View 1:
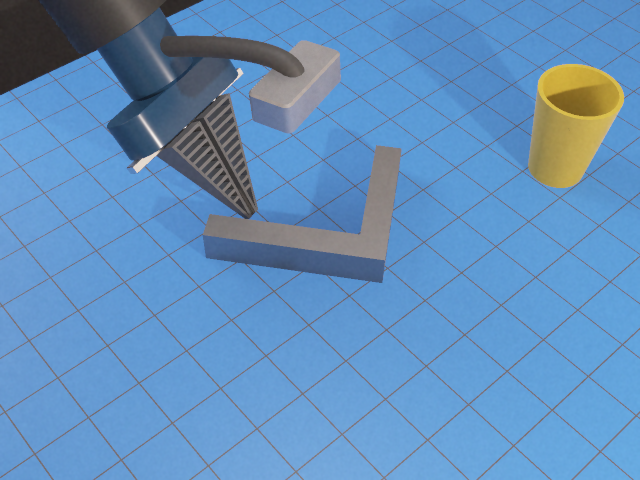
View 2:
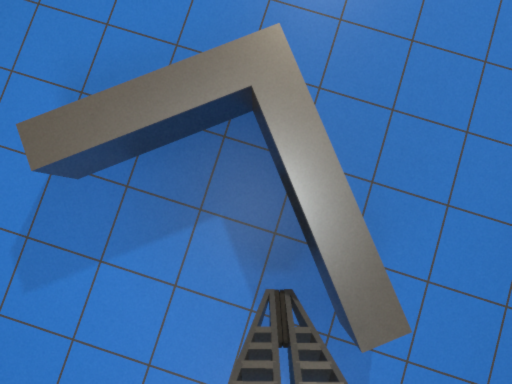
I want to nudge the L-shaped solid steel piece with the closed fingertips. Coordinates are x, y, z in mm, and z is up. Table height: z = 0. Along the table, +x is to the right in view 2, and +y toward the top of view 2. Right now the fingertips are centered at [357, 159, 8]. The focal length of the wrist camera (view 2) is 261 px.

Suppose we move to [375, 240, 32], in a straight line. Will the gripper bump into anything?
Yes

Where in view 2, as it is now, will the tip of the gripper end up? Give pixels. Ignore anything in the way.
[327, 97]

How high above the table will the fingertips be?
32 mm
